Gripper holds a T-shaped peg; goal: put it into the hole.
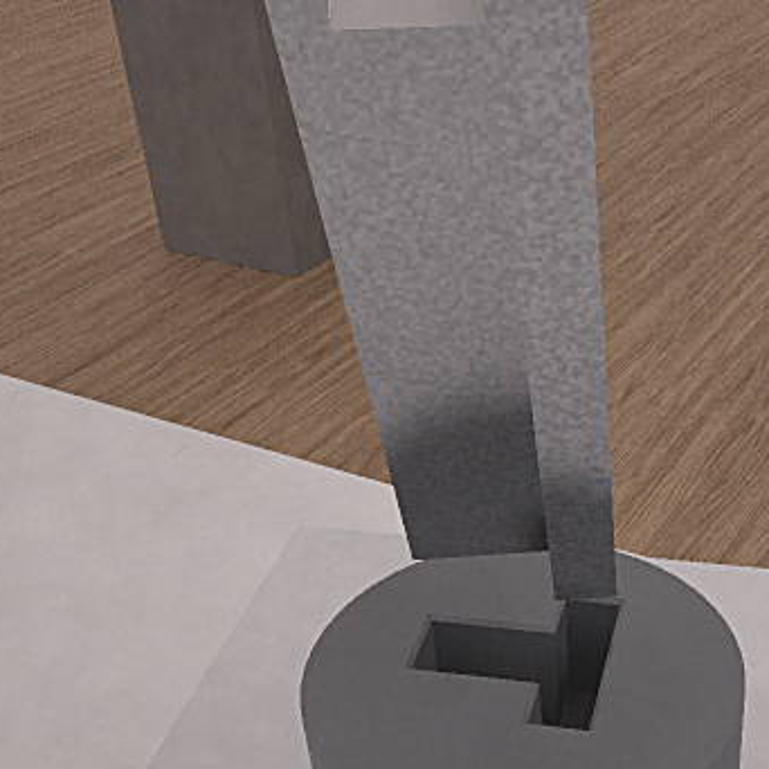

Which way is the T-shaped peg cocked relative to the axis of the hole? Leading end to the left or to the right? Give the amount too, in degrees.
3 deg right

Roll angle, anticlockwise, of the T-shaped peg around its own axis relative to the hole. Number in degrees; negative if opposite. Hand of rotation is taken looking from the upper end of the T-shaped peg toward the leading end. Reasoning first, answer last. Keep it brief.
Across its leading end, its midline runs from (421, 531) to (604, 518)
Matched to the hole, that would run from (423, 515) to (603, 535)
So it's rolled about 13° anticlockwise
Answer: +13

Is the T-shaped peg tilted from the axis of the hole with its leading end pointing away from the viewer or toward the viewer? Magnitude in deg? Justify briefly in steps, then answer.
If it were straight, the T-shaped peg would be seen about 55° from end-on
It's seen about 38° from end-on
Its upper end leans 55 - 38 = 17° toward the viewer, so its leading end points away from the viewer
Answer: 17 deg away

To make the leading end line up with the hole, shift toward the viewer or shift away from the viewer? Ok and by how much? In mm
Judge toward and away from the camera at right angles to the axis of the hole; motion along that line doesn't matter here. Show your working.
Leading end at (512, 525), hole at (511, 650)
Gap along the axis ≈ 28.0 mm
Pushed straight in, it lands at (519, 635)
Its miss has a component of 14.6 px away from the viewer
Scale that way ≈ 3.13 px/mm
Offset = 14.6 / 3.13 = 4.7 mm
Answer: 4.7 mm toward

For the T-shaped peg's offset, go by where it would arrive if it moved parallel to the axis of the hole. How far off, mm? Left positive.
-1.7 mm

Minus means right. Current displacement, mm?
-1.7 mm
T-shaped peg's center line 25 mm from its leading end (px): (499, 441)
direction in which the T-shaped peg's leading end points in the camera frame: [0.07, 0.60, 0.80]
